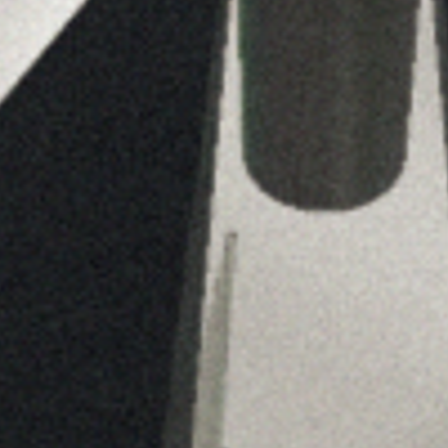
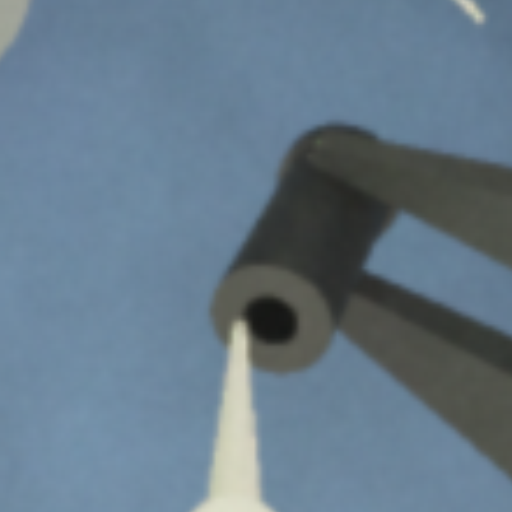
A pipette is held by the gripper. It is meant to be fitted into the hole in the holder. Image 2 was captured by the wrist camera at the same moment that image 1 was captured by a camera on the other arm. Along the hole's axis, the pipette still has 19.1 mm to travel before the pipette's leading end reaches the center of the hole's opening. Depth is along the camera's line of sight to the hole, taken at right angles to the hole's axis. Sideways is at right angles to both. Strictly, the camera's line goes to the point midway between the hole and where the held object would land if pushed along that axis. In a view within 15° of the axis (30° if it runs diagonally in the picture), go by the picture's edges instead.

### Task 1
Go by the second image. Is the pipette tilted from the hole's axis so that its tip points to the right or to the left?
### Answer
Left
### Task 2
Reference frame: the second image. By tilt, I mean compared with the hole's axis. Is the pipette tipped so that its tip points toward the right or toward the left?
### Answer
Its tip points toward the left.
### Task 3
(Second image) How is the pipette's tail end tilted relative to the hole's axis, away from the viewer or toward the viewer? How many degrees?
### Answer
Toward, 7.2°
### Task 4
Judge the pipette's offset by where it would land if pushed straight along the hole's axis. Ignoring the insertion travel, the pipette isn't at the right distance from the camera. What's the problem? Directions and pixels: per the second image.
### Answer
It's too close to the camera.
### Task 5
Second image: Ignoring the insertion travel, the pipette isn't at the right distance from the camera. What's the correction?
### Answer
Move it farther from the camera.
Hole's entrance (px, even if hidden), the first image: [324, 150]
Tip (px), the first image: [231, 233]
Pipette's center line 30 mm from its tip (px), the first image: [205, 408]
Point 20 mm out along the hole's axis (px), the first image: [320, 262]
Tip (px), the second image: [239, 325]
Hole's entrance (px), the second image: [270, 320]
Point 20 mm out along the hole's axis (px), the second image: [229, 399]
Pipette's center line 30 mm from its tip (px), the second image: [235, 469]
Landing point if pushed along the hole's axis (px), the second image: [279, 253]
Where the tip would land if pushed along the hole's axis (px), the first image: [227, 125]
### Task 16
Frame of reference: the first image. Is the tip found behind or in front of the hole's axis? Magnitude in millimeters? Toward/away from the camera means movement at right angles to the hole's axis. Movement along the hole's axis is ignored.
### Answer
Behind, 3.9 mm
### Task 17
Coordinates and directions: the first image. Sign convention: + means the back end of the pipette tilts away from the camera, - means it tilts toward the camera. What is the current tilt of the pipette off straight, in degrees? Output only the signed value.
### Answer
-13.8
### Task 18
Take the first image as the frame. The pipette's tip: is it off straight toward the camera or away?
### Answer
Away, by 13.8°.
